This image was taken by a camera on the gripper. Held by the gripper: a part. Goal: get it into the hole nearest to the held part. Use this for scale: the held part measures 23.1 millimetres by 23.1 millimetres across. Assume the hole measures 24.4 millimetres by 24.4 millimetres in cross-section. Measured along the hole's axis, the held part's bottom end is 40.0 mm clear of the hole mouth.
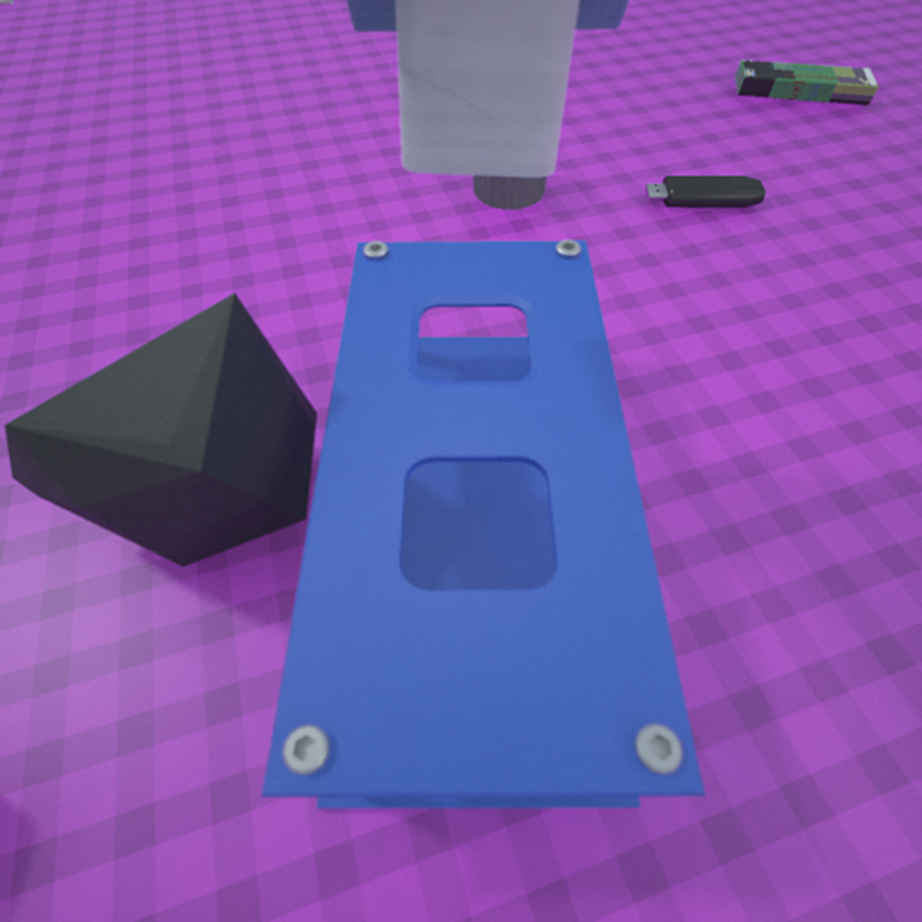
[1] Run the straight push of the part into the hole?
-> Not yet. Swing the part's back end 2° to the left and 10° nearer to the camera, pivoting on its tip. Then push it straight in.
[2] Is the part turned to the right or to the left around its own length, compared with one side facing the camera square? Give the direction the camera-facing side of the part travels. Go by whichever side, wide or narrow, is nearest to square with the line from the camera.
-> Right
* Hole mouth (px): (473, 337)
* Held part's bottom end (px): (477, 150)
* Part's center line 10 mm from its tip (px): (481, 76)
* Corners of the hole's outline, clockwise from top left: (420, 300), (525, 300), (533, 377), (415, 378)
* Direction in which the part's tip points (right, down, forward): [-0.04, 0.70, 0.72]
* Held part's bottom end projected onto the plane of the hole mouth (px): (474, 336)
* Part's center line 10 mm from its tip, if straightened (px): (478, 80)
